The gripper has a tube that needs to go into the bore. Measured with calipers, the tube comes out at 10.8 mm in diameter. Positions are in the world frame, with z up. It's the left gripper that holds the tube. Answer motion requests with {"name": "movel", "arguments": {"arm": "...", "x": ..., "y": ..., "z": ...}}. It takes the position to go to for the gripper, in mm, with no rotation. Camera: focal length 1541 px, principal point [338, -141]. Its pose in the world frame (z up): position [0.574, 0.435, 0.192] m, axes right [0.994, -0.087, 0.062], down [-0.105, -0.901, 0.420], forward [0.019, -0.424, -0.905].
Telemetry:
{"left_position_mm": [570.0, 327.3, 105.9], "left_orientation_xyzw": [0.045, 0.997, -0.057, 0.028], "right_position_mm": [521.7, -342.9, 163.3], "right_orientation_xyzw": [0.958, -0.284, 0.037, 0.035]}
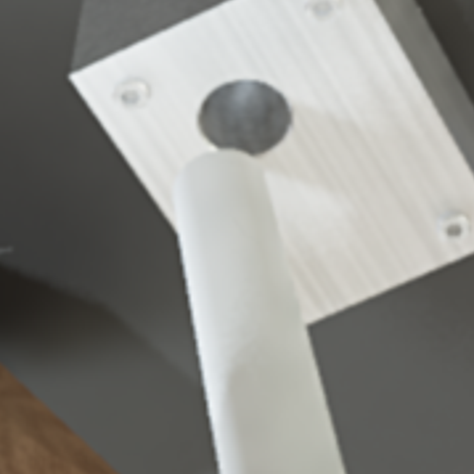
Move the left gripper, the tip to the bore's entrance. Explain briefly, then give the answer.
Now at [570.0, 327.3, 105.9]
Move by [2.8, -2.4, -16.7]
x: 570.0 + 2.8 = 572.8
y: 327.3 - 2.4 = 324.9
z: 105.9 - 16.7 = 89.2
Answer: {"name": "movel", "arguments": {"arm": "left", "x": 572.8, "y": 324.9, "z": 89.2}}
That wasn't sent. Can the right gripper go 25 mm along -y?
{"name": "movel", "arguments": {"arm": "right", "x": 521.7, "y": -367.9, "z": 163.3}}
